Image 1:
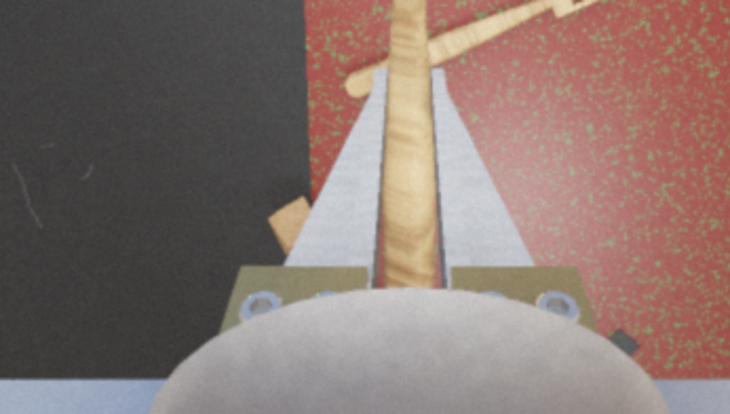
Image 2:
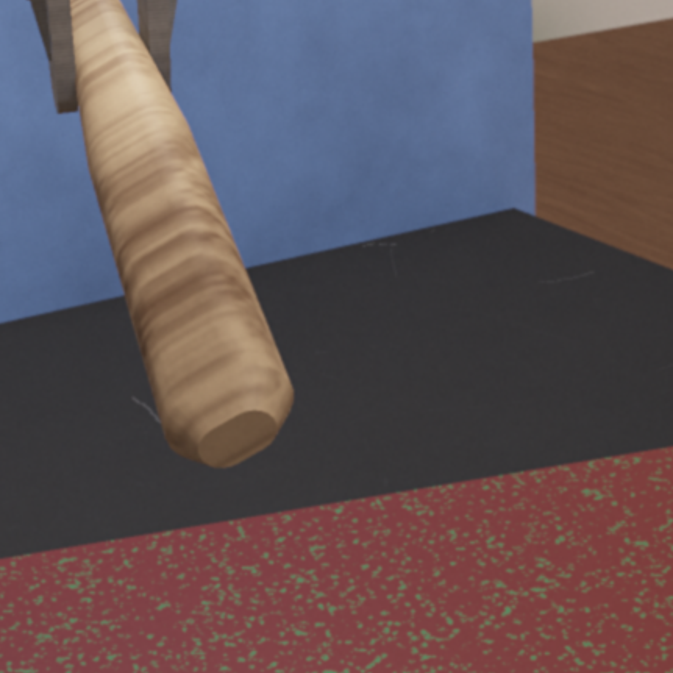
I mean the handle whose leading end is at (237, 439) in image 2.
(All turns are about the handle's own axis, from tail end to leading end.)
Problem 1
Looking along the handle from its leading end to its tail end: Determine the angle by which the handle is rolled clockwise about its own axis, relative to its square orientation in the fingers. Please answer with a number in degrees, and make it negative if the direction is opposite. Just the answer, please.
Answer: -28
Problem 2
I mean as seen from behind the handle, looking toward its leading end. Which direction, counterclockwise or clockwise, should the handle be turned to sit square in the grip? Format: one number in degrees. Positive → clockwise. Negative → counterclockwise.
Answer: -28
